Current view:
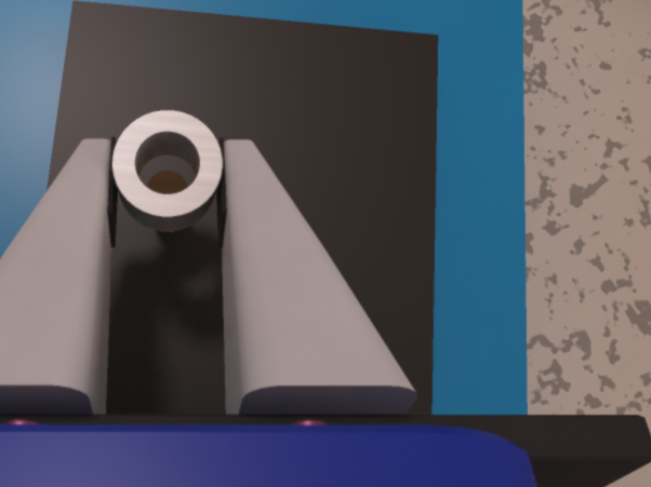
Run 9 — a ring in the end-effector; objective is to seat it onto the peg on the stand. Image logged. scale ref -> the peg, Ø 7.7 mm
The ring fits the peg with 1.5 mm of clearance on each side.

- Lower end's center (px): (167, 183)
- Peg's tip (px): (167, 190)
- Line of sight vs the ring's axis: 13 degrees
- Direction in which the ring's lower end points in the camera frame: [-0.02, 0.23, 0.97]
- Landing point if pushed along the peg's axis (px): (167, 188)
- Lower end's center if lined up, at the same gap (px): (167, 185)
